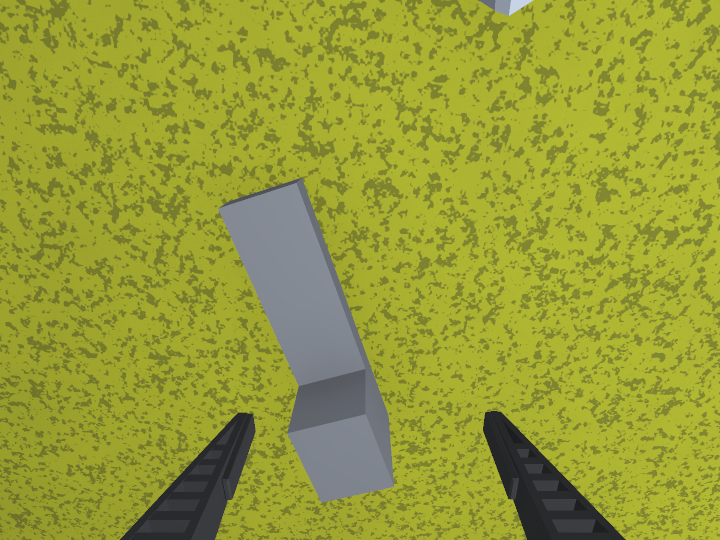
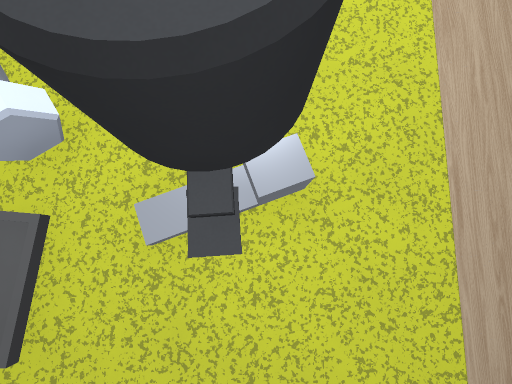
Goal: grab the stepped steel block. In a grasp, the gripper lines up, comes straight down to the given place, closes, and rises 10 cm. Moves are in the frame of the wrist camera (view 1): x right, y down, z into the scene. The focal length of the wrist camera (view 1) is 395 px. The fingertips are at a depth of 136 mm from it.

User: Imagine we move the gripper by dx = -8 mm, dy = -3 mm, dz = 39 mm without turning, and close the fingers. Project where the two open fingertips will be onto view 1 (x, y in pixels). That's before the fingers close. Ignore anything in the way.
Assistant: [260, 382] and [438, 380]

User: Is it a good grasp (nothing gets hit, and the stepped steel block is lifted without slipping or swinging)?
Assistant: No.
